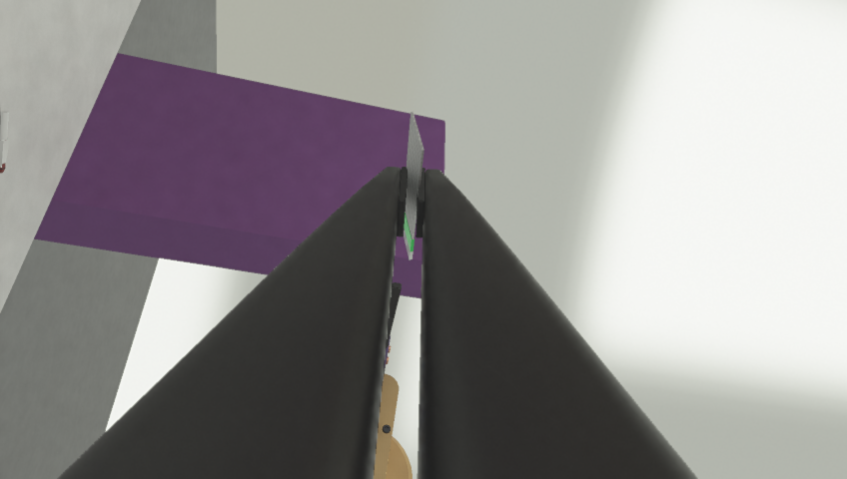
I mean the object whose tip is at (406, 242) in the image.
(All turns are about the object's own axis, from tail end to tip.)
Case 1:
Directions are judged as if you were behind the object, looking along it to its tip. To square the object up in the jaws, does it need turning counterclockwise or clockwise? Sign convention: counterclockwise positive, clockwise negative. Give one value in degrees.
-15
